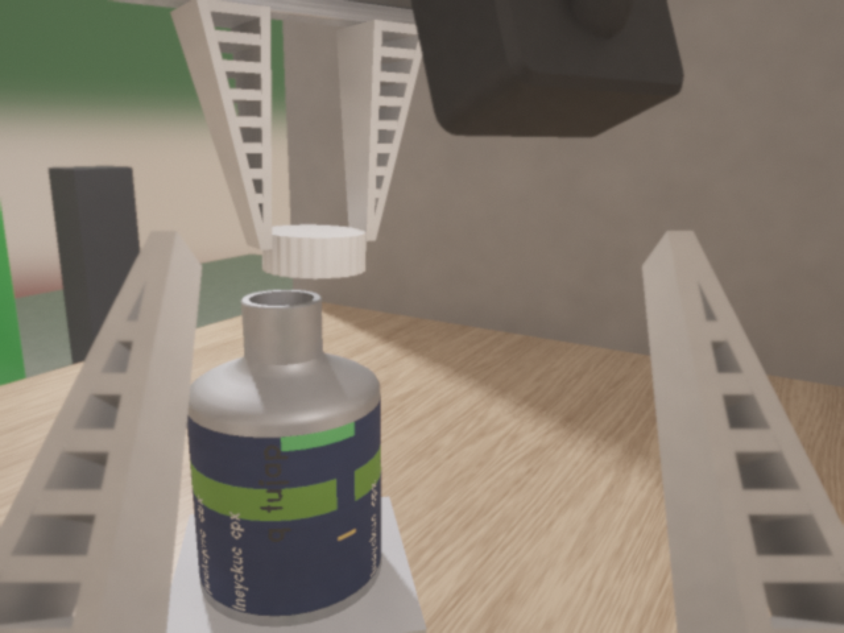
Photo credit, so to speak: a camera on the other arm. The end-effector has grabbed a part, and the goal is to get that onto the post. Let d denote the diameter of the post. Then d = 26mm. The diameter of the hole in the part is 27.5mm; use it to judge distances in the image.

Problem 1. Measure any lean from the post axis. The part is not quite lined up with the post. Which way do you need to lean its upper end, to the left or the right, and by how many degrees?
To the left, 2°

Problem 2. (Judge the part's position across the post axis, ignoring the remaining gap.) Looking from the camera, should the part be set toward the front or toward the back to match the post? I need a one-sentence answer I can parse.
It should be set toward the back.

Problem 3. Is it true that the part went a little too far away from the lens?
No

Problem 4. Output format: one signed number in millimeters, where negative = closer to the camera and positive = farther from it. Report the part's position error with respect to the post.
-4.9

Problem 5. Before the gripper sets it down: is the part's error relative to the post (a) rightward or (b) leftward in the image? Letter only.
a

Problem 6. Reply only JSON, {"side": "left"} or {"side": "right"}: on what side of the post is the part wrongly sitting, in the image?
{"side": "right"}

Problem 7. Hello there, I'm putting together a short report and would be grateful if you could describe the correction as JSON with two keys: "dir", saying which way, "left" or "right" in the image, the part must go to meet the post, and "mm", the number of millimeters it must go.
{"dir": "left", "mm": 10.8}
